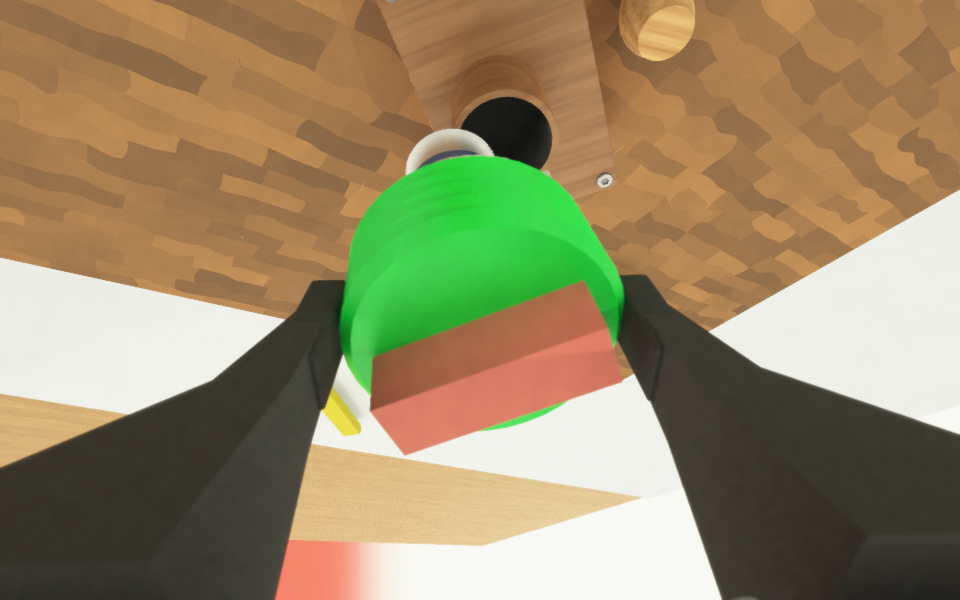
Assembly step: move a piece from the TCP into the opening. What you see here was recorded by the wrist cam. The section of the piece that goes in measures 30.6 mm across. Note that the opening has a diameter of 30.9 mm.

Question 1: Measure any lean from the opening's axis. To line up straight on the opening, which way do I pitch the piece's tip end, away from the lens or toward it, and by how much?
Toward the lens, 5.0°

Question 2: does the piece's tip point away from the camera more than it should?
yes

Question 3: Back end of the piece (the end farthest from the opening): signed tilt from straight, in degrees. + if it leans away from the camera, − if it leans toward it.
-5.0°

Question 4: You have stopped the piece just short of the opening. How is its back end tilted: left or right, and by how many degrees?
Right, 5.5°

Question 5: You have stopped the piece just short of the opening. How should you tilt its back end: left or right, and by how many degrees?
Left, 5.5°

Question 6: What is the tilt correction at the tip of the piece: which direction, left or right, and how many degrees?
Right, 5.5°

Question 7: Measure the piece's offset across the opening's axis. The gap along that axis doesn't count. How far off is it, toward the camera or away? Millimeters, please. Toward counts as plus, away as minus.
-7 mm

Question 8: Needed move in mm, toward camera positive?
7 mm

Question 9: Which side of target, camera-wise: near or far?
Far.

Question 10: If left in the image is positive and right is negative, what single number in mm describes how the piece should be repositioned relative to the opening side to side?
-18 mm
